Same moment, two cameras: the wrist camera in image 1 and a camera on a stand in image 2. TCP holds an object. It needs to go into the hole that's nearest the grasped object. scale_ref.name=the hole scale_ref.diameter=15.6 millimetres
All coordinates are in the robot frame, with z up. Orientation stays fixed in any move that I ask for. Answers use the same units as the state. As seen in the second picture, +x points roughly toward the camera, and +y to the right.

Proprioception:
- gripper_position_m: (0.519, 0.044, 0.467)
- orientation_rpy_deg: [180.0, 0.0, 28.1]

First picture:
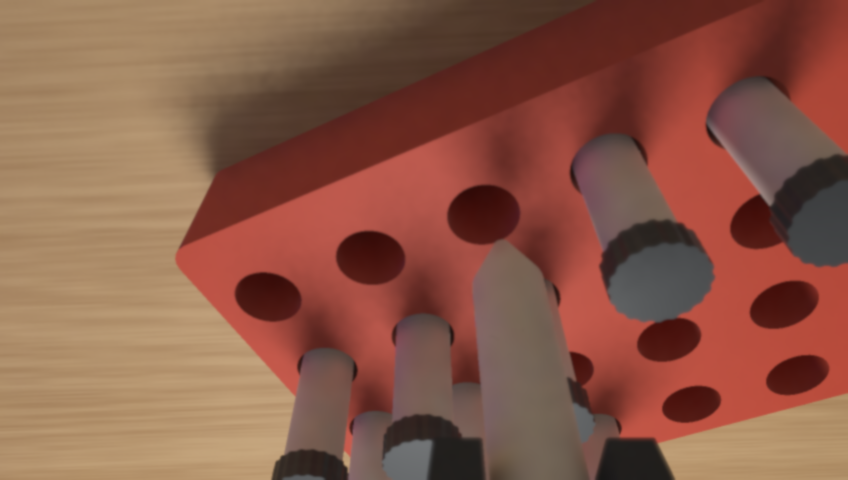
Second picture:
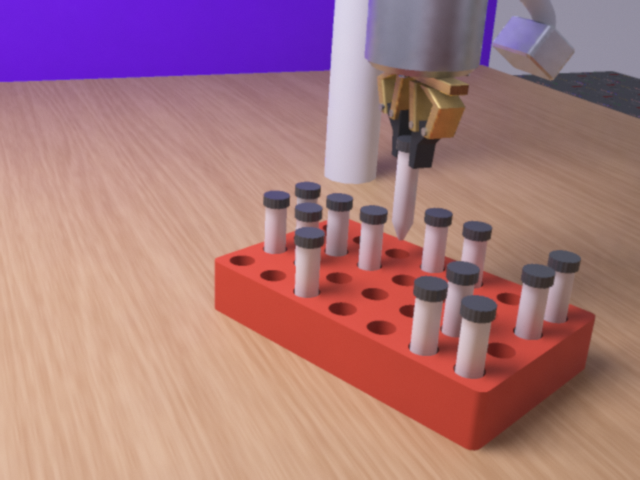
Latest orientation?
[180.0, 0.0, 28.1]
